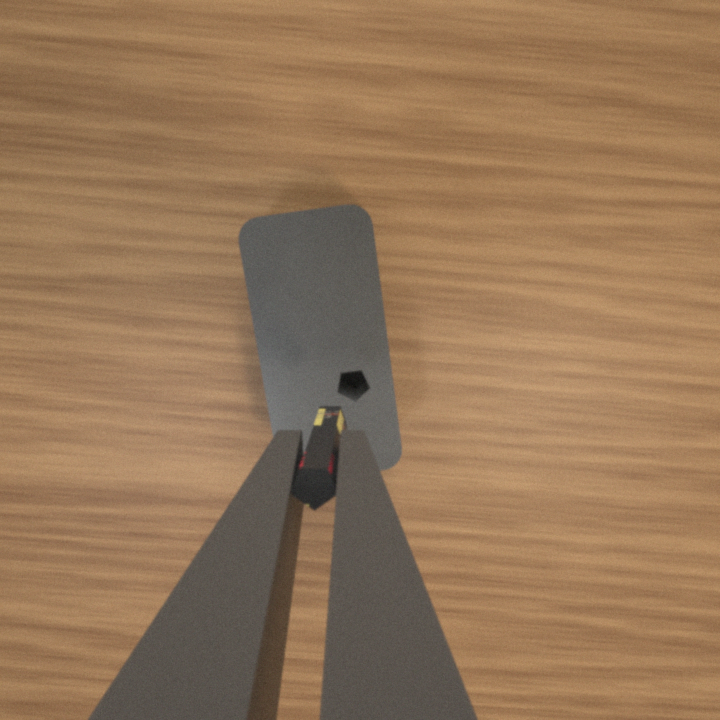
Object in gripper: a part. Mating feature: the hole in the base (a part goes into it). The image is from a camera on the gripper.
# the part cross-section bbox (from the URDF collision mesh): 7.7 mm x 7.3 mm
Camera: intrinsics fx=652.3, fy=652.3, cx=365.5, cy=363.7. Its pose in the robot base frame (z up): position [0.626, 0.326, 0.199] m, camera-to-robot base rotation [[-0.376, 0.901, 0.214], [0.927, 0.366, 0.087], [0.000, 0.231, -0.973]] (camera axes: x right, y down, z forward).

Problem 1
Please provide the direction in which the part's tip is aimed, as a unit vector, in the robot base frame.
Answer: [0.05, 0.03, -1.00]
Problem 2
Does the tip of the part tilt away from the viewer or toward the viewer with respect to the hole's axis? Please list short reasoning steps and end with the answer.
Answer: Tip at (330, 420)
30 mm back along its center line: (320, 461)
If it were straight, that would be at (321, 471)
The difference has a component of 9.1 px toward the viewer
At about 5.06 px/mm, that's 9.1 / 5.06 = 1.8 mm
Its back end leans asin(1.8 / 30) = 3° that way, so its tip points away from the viewer
Answer: Away
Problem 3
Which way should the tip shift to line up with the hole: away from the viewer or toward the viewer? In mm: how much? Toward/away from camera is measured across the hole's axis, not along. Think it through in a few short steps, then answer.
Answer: Tip at (330, 420), hole at (353, 385)
Gap along the axis ≈ 28.1 mm
Pushed straight in, it lands at (335, 387)
Its miss has a component of 4.1 px away from the viewer
Scale that way ≈ 3.55 px/mm
Offset = 4.1 / 3.55 = 1.2 mm
Answer: 1.2 mm toward
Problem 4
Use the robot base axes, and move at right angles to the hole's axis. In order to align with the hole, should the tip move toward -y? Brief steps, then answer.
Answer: Move to the right ≈ 4.5 mm, along [-0.26, 0.97, 0.00]
Move away from the viewer ≈ -1.2 mm, along [0.97, 0.26, 0.00]
y: 4.5 × 0.97 + -1.2 × 0.26 = 4.1 mm
Answer: No
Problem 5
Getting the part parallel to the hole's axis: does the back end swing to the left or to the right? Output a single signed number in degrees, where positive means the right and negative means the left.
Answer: 1
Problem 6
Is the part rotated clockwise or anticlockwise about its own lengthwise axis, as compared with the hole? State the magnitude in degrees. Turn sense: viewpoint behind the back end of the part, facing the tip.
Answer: 8° clockwise
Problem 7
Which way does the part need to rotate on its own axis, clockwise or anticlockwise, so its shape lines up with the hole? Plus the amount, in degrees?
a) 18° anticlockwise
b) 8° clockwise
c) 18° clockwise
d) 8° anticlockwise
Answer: d
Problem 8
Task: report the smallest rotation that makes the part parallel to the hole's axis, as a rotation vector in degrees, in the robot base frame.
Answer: [-2, 3, 0]
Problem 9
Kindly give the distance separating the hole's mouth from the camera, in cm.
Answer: 17.7 cm
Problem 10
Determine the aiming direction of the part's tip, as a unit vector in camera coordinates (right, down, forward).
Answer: [0.01, -0.17, 0.99]
